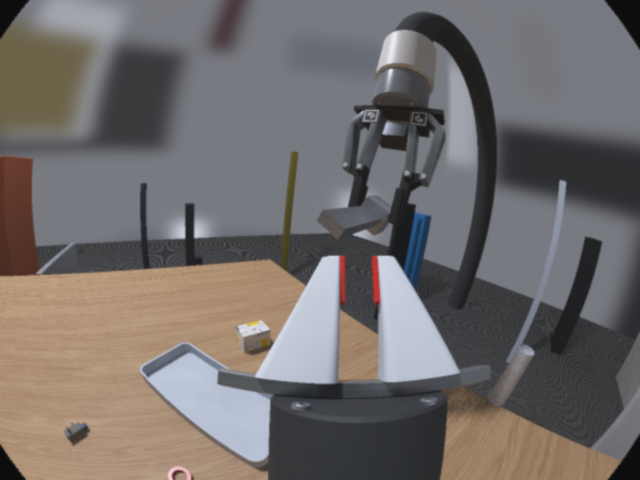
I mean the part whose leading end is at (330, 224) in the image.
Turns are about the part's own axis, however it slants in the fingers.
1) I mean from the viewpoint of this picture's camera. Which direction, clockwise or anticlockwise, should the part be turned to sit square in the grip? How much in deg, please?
26° anticlockwise
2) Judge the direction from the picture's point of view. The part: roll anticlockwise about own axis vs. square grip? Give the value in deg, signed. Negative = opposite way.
-26
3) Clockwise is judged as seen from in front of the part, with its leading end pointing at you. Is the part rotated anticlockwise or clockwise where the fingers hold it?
clockwise
